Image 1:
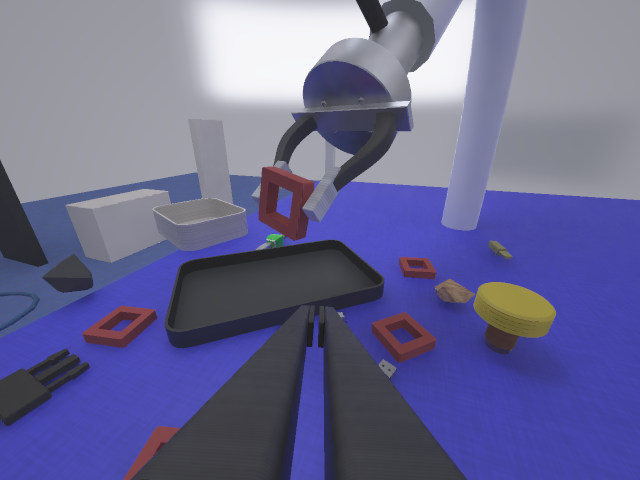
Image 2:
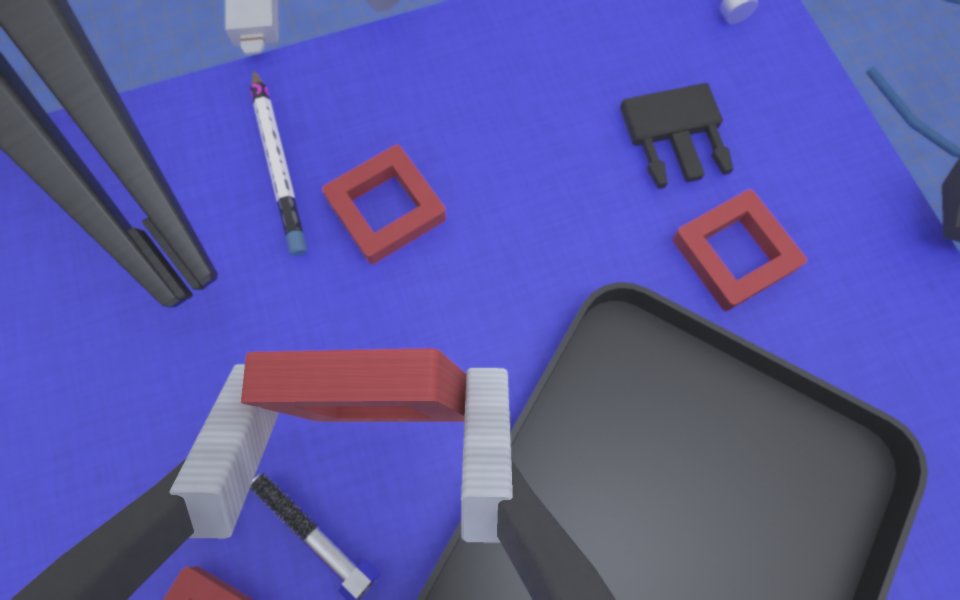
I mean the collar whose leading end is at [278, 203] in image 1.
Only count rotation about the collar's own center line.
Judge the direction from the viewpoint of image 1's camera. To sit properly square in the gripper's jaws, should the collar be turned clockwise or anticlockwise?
anticlockwise
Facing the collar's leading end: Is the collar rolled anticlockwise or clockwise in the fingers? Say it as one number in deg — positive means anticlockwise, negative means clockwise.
-10
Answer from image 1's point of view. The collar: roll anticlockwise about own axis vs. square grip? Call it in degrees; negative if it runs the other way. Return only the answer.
-10
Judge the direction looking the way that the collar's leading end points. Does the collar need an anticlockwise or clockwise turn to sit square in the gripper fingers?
clockwise
